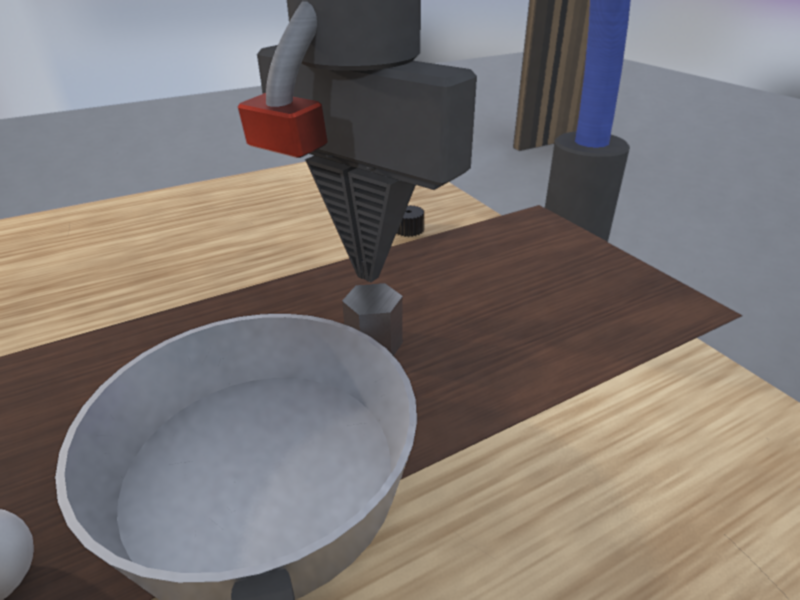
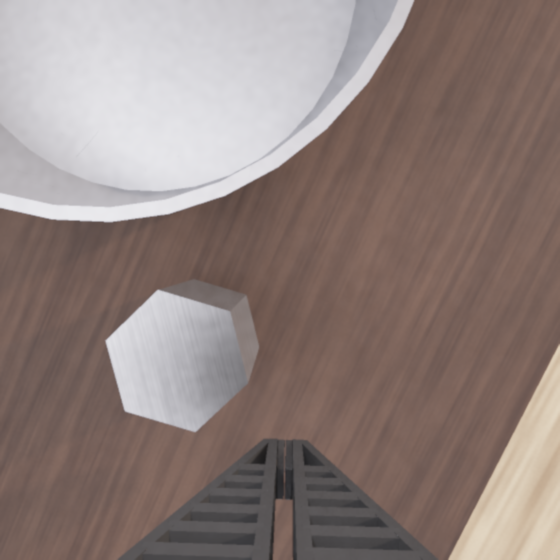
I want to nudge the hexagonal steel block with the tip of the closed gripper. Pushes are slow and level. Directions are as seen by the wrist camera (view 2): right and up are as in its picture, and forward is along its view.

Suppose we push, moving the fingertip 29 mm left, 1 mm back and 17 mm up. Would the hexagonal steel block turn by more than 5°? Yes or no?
Yes

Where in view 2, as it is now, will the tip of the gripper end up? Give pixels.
(186, 397)

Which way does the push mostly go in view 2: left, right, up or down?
left

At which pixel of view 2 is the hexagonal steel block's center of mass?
(194, 344)

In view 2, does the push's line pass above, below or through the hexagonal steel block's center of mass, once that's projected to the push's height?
Below it

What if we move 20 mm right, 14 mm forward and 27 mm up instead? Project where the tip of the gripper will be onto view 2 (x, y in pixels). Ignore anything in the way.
(344, 354)

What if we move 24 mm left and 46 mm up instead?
(206, 299)

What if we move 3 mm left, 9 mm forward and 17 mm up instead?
(276, 387)
